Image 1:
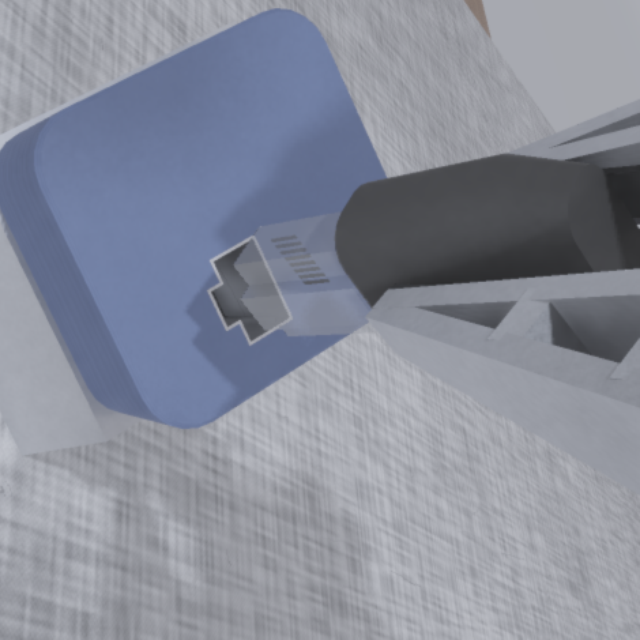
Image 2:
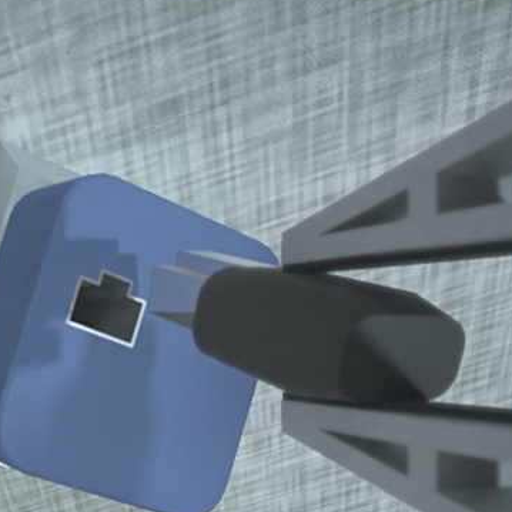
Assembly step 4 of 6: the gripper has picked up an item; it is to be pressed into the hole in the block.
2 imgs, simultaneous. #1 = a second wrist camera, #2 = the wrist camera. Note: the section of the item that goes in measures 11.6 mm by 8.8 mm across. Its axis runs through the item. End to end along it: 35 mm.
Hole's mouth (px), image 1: [251, 289]
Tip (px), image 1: [272, 281]
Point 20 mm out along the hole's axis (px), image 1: [361, 287]
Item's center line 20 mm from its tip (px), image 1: [436, 263]
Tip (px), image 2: [186, 289]
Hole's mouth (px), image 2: [106, 311]
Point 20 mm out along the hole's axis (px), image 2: [199, 314]
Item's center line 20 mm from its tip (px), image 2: [288, 322]
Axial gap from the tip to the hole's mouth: 12.1 mm
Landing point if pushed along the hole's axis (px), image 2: [132, 290]
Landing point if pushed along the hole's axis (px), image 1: [213, 284]

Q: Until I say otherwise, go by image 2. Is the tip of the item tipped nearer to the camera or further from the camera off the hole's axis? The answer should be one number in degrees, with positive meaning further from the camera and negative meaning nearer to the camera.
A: 6.5

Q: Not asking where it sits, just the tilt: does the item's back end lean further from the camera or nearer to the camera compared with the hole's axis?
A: Nearer

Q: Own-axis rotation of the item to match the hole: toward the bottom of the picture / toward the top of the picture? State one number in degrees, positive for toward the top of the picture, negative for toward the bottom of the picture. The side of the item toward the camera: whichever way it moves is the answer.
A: 17.8

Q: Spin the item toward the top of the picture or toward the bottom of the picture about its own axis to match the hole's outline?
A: Up

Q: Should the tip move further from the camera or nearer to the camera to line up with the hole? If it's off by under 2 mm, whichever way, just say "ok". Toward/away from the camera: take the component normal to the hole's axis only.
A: Nearer

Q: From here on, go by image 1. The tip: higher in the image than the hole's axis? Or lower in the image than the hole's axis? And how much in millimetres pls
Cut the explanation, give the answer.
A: Higher, 0.9 mm

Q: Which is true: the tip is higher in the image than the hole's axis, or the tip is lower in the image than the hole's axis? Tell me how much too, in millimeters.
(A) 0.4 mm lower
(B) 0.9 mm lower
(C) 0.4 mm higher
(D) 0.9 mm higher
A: D

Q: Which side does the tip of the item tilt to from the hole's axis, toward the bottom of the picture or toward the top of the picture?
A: Down

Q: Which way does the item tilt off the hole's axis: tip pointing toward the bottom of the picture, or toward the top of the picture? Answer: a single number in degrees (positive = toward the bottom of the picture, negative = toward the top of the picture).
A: 3.5
